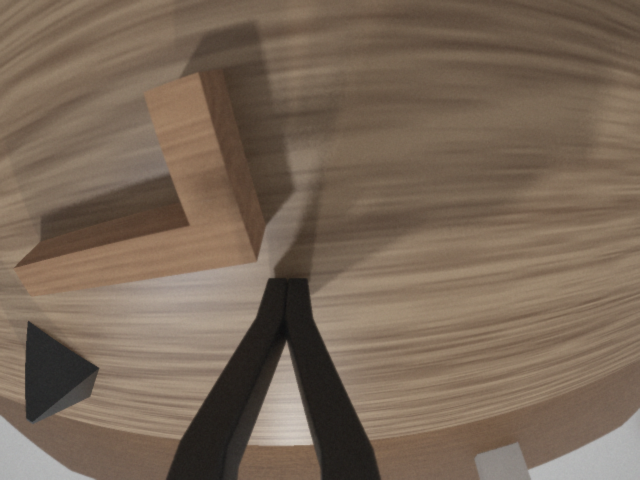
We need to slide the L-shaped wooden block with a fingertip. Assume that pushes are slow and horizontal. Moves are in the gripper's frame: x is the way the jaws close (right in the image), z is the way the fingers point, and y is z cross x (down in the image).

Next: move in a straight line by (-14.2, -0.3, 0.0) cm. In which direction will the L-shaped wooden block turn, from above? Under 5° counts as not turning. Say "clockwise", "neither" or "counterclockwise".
neither
